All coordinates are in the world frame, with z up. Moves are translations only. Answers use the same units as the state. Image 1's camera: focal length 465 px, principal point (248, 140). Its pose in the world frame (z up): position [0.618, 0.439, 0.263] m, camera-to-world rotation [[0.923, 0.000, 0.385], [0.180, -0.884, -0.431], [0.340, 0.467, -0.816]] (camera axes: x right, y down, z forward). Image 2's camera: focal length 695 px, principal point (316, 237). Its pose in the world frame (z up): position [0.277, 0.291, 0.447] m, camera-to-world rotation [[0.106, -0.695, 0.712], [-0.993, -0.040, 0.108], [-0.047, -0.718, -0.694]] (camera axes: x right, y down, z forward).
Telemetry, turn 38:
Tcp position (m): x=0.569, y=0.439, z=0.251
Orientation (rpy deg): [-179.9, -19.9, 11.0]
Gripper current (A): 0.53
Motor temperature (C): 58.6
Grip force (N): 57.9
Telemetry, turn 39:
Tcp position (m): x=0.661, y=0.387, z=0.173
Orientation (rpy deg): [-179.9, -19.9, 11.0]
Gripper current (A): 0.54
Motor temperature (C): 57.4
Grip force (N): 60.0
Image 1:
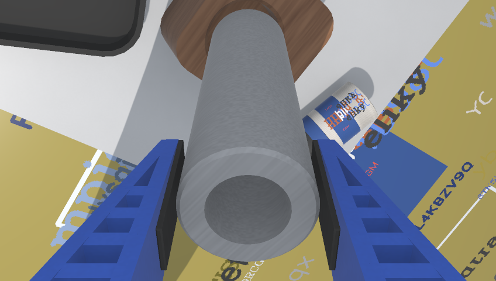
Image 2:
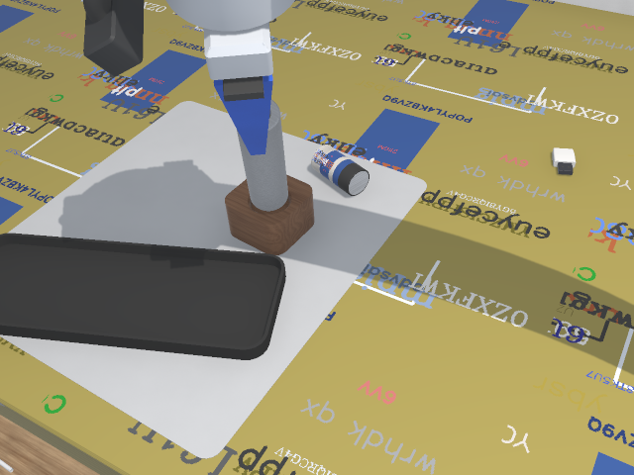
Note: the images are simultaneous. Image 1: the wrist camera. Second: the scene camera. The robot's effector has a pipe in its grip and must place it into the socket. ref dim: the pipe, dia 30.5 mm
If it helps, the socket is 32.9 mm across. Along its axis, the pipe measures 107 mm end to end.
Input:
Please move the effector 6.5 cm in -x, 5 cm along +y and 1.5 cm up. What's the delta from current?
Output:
x=-0.065, y=0.050, z=0.015
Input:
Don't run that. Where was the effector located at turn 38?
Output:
x=0.569, y=0.439, z=0.251
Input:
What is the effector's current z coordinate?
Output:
0.173 m
